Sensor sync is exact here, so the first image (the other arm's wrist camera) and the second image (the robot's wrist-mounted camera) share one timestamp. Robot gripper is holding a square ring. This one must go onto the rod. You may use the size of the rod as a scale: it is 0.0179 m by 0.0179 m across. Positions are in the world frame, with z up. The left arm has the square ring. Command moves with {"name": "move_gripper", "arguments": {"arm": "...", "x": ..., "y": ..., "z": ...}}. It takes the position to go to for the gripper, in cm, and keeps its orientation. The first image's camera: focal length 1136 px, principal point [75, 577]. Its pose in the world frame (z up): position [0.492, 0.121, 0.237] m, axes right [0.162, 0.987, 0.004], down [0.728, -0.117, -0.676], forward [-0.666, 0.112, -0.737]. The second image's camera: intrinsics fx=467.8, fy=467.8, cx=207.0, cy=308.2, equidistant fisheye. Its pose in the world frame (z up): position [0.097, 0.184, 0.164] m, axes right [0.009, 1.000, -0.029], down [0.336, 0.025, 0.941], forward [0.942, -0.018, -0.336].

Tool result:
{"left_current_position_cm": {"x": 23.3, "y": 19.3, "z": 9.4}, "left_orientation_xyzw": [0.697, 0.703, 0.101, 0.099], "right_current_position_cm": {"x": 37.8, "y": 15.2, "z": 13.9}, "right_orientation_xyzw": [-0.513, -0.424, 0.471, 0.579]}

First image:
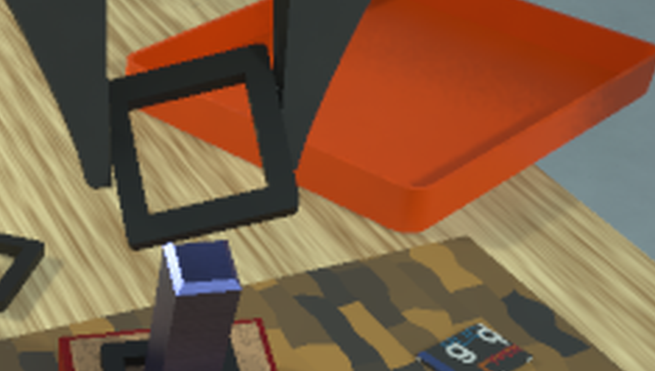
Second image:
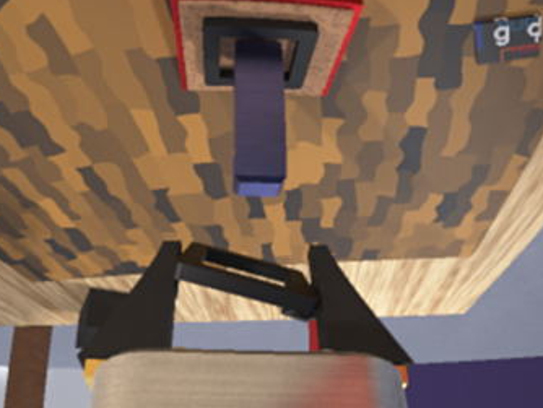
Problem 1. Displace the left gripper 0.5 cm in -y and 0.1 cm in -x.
{"name": "move_gripper", "arguments": {"arm": "left", "x": 23.2, "y": 18.8, "z": 9.4}}
